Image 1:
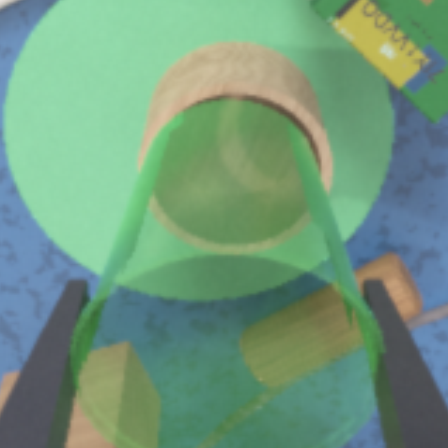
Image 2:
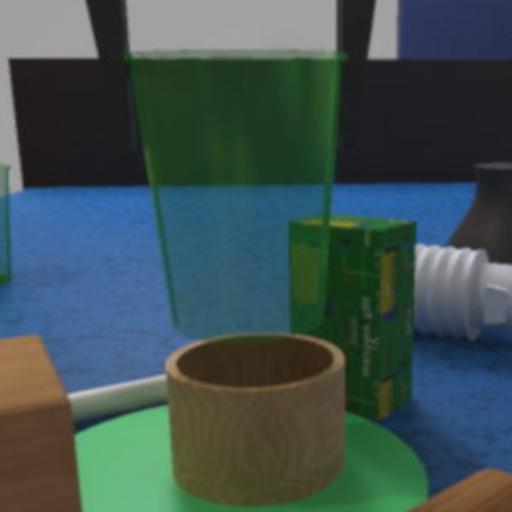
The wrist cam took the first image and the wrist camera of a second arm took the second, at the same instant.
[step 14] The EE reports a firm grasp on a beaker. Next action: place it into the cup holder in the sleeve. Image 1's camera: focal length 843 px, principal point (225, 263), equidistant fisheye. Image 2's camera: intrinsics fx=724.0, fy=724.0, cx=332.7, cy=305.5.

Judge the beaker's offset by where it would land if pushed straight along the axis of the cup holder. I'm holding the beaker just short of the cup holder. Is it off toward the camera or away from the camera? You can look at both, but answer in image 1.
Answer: It's off toward the camera.
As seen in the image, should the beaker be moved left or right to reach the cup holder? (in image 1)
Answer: Right
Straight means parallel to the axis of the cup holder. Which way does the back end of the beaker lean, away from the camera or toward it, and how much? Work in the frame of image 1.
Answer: Away from the camera, 2 degrees.
